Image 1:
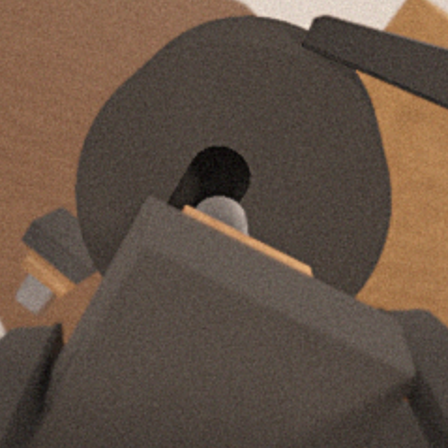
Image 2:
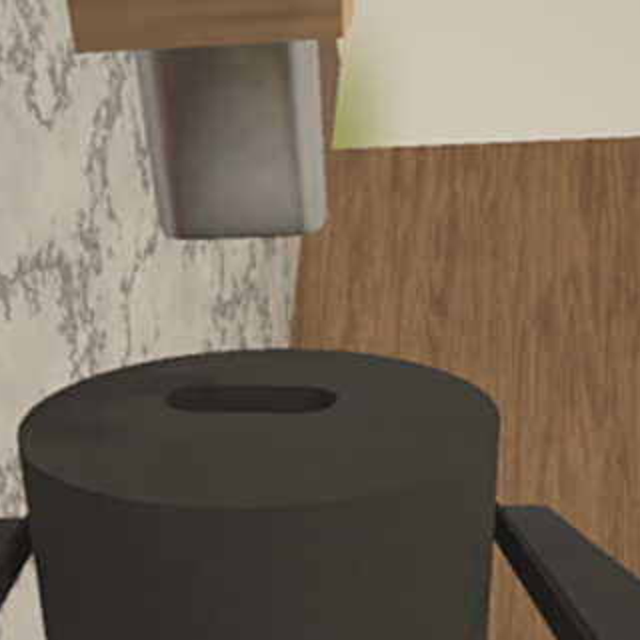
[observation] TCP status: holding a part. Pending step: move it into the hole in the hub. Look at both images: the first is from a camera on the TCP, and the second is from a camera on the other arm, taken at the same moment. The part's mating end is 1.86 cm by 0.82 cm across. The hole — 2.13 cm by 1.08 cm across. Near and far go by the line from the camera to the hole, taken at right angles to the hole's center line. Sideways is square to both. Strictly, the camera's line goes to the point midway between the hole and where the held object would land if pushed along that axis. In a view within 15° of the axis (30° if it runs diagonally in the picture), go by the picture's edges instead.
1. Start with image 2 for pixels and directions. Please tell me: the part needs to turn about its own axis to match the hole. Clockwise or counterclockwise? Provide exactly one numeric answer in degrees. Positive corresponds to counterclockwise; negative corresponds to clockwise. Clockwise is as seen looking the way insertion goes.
-1.4
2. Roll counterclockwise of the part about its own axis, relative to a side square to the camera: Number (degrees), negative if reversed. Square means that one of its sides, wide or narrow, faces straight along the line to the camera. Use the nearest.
-10.0
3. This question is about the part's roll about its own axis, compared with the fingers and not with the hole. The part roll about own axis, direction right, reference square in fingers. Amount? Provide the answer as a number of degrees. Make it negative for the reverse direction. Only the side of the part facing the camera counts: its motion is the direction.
-31.3
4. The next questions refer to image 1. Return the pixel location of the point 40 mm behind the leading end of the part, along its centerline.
x=204, y=398
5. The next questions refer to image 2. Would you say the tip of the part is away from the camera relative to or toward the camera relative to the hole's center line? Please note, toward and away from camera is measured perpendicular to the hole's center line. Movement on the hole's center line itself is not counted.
toward
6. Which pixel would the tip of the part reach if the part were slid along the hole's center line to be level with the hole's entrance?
x=250, y=404
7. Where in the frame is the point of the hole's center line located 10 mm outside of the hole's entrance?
x=246, y=316
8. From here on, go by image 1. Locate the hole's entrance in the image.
x=203, y=201
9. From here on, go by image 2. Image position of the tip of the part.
x=243, y=227
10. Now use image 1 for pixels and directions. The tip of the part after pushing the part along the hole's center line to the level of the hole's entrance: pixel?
x=216, y=206
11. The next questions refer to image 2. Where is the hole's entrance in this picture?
x=250, y=398
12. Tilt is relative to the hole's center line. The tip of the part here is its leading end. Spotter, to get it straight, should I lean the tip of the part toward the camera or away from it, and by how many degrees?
Toward the camera, 8.8°
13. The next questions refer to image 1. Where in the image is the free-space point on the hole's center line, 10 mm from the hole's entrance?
x=196, y=219
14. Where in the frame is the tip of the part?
x=202, y=246
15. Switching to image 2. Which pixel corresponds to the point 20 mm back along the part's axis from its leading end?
x=223, y=30
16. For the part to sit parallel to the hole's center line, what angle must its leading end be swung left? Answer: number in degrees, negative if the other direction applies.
3.2
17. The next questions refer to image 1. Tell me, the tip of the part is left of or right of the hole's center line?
right
